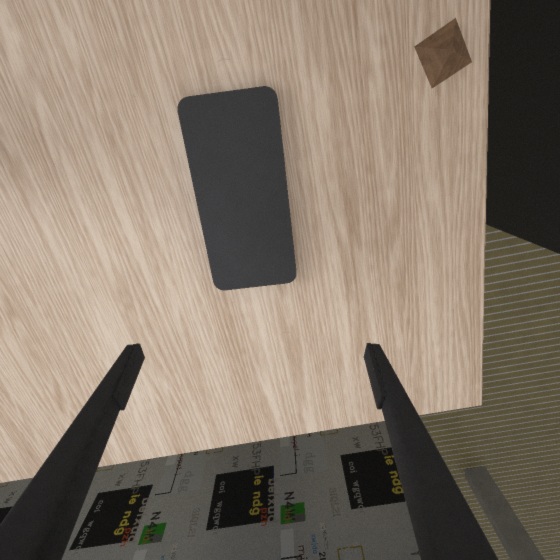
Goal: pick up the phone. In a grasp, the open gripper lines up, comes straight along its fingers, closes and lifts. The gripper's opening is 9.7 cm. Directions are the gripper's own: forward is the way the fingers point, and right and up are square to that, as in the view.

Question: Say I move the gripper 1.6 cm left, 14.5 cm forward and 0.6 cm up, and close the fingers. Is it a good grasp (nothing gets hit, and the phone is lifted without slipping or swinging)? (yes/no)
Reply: yes
